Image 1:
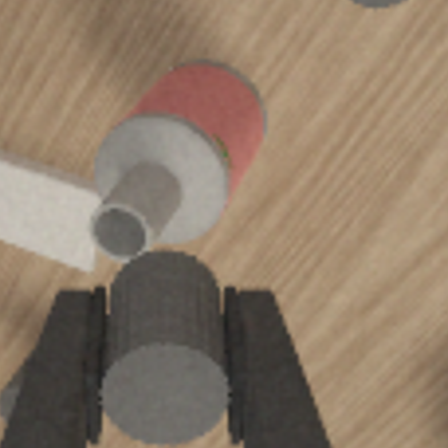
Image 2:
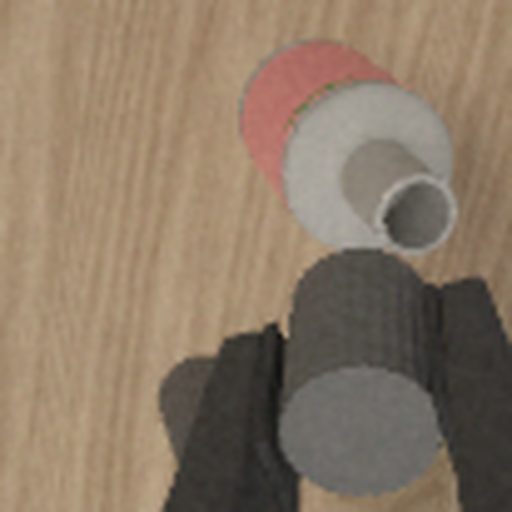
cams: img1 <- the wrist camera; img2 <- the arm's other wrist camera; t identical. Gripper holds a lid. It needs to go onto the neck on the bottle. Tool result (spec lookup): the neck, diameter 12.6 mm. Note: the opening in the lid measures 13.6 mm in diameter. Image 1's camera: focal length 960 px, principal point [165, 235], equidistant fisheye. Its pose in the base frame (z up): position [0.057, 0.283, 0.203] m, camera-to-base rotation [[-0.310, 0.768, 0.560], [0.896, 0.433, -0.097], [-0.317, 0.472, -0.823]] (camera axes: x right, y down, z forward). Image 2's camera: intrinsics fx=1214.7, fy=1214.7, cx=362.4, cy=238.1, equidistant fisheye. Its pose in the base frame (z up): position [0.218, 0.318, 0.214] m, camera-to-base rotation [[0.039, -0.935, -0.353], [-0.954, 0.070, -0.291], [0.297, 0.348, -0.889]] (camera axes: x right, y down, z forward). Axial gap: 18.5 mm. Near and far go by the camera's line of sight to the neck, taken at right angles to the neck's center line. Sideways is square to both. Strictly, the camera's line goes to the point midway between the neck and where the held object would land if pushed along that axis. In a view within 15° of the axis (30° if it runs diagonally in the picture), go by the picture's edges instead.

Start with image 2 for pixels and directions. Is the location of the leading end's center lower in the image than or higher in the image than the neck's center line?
Lower

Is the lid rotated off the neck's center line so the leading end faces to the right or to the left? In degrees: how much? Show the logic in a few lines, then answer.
Leading end at [361, 309]
20 mm back along its center line: [361, 399]
If it were straight, that would be at [412, 378]
The difference has a component of 48.9 px to the left
At about 8.3 px/mm, that's 48.9 / 8.3 = 5.9 mm
Its back end leans asin(5.9 / 20) = 17° that way, so its leading end points to the right
So: Right, 17 degrees

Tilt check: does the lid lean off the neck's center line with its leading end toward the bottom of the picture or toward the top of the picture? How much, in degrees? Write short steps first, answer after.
Leading end at [361, 309]
20 mm back along its center line: [361, 399]
If it were straight, that would be at [412, 378]
The difference has a component of 18.0 px toward the bottom of the picture
At about 7.58 px/mm, that's 18.0 / 7.58 = 2.4 mm
Its back end leans asin(2.4 / 20) = 7° that way, so its leading end points toward the top of the picture
So: Up, 7 degrees

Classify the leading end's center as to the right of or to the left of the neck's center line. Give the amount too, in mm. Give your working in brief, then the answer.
Leading end at [361, 309], neck at [417, 216]
Gap along the axis ≈ 18.5 mm
Pushed straight on, it lands at [323, 258]
Its miss has a component of 94.7 px to the left
Scale that way ≈ 6.66 px/mm
Offset = 94.7 / 6.66 = 14.2 mm
So: Left, 14.2 mm
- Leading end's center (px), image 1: [165, 297]
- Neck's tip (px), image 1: [119, 233]
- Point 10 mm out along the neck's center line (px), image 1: [99, 260]
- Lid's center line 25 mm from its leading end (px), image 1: [165, 390]
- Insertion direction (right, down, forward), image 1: [0.32, -0.47, 0.82]
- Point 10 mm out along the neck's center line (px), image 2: [441, 240]
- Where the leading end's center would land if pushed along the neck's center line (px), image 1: [197, 244]
